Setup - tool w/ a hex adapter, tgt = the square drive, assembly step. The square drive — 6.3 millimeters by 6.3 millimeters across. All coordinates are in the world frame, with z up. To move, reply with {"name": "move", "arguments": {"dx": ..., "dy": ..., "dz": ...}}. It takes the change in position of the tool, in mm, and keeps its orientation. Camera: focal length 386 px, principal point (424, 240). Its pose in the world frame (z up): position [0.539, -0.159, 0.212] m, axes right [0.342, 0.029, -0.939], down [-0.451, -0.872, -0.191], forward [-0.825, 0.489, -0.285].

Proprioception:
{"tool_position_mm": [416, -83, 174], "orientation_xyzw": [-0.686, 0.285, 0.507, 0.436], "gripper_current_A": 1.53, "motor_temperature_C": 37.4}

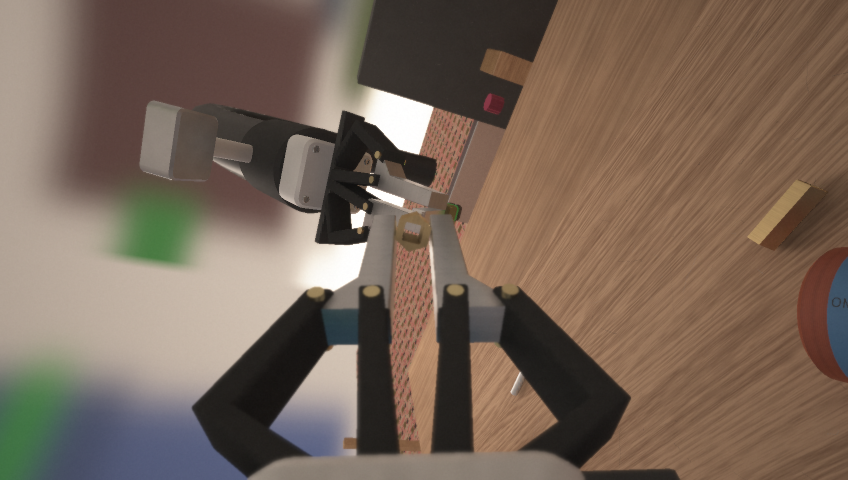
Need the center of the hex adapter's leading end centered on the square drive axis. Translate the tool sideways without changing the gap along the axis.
{"name": "move", "arguments": {"dx": 2, "dy": 3, "dz": 1}}

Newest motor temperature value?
37.4 C
